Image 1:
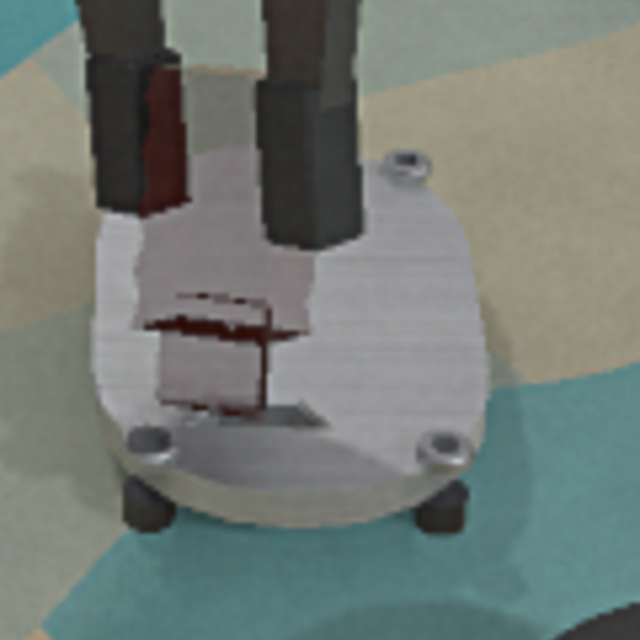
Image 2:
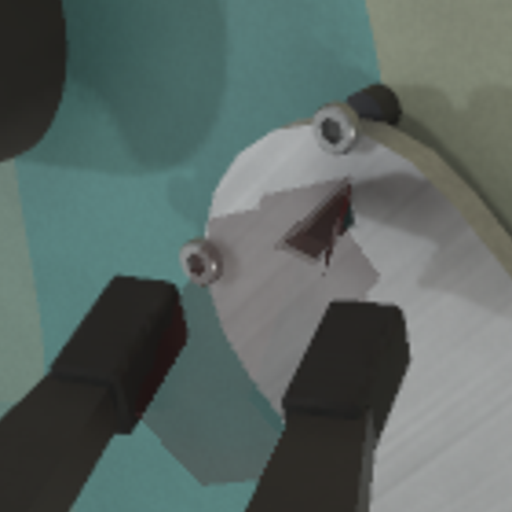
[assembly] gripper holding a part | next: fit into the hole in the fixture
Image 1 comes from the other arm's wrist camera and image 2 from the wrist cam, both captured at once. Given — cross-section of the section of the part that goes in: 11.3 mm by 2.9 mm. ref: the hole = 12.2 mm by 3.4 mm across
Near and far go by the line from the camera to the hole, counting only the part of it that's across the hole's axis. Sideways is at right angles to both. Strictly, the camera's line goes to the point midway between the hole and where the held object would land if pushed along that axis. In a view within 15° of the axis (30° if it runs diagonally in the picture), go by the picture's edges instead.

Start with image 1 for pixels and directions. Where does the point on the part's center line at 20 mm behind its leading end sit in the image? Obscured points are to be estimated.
[231, 199]

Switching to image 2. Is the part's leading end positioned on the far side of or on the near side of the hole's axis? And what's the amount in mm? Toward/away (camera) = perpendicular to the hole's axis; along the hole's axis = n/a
3.6 mm to the near side

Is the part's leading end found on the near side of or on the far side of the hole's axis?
near side

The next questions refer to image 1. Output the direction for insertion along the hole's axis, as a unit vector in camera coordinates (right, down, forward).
[0.02, 0.84, 0.54]

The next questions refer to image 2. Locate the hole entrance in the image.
[321, 229]

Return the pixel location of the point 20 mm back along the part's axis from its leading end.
[259, 342]

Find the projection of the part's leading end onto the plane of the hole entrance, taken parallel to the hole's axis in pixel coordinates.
[327, 187]

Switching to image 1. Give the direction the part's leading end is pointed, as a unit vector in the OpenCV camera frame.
[-0.07, 0.99, 0.08]

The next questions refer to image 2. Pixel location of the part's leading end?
[314, 194]

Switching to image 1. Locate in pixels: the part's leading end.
[215, 410]

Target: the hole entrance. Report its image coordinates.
[258, 413]

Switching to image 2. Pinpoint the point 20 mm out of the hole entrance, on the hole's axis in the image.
[200, 297]

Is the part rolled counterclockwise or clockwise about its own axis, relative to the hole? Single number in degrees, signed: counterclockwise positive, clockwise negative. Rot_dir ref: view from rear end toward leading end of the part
-26.8

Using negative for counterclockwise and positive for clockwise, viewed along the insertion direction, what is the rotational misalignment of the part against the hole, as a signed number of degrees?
+26.8°

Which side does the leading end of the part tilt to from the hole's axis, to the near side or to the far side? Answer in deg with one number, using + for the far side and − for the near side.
1.3

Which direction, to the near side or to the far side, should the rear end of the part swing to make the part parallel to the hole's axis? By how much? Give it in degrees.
1.3 degrees to the far side

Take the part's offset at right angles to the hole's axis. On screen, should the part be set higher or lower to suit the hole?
lower

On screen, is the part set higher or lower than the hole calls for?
higher

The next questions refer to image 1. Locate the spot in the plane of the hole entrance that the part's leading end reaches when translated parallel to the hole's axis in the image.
[214, 430]

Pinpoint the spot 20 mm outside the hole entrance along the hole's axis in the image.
[264, 241]

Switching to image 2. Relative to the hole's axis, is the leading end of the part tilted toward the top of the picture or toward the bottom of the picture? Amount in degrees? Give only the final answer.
28.5 degrees up

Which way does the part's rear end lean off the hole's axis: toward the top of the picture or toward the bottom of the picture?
down

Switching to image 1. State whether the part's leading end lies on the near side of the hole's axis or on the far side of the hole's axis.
near side

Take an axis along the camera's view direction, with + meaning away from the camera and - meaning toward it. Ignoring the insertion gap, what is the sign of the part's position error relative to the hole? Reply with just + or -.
-

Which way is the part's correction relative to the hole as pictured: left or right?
Right

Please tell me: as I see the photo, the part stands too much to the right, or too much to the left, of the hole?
Too much to the left
